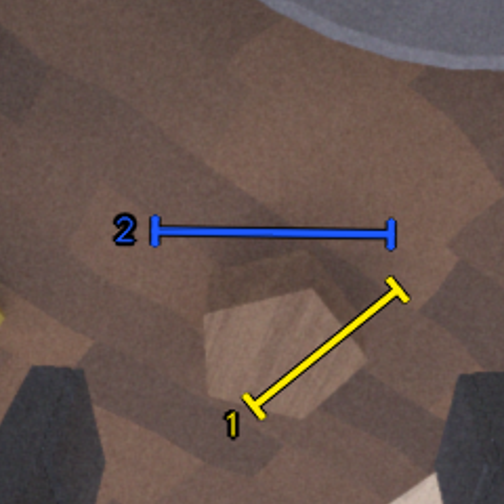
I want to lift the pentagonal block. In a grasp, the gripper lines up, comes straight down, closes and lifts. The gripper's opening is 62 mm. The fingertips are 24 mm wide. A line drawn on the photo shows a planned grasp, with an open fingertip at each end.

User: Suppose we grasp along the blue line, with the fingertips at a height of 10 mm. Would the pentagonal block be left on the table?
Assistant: Yes.
